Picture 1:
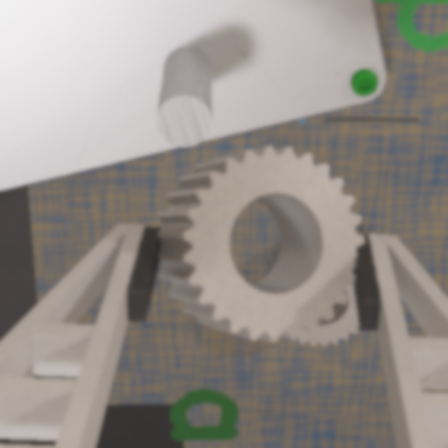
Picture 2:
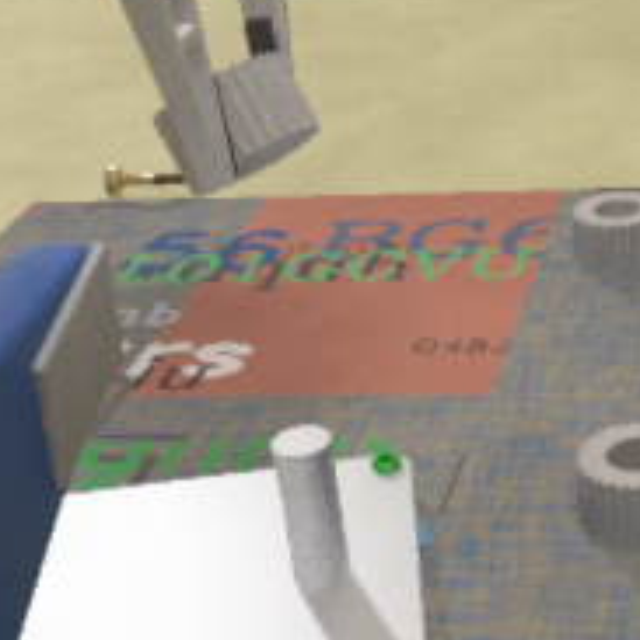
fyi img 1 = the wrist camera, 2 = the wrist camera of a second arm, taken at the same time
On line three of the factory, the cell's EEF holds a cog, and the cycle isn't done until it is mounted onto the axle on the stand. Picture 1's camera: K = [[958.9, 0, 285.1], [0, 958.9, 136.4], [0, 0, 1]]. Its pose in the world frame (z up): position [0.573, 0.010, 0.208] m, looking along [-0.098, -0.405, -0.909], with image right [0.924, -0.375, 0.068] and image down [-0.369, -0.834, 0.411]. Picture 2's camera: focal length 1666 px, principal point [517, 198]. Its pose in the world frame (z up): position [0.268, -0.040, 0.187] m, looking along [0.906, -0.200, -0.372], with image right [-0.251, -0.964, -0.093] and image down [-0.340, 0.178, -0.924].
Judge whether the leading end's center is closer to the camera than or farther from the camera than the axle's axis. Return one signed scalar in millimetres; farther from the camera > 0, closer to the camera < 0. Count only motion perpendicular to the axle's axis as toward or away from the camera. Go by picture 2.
+9.9

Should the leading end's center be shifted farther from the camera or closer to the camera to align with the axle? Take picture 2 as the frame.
closer

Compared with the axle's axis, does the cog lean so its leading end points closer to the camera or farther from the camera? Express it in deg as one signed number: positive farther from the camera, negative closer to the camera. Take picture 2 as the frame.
-29

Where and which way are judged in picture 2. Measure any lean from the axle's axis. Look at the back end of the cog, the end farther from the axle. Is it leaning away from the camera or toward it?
Away

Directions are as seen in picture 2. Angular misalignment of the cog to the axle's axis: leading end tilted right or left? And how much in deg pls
right, 20 deg
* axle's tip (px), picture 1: [184, 121]
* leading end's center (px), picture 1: [239, 242]
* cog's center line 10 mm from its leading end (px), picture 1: [263, 242]
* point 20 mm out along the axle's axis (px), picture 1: [180, 166]
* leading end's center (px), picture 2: [257, 161]
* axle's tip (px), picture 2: [301, 440]
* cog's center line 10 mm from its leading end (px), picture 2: [230, 112]
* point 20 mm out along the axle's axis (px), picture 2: [285, 343]
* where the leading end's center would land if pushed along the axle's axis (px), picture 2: [298, 415]
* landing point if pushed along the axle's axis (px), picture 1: [232, 106]
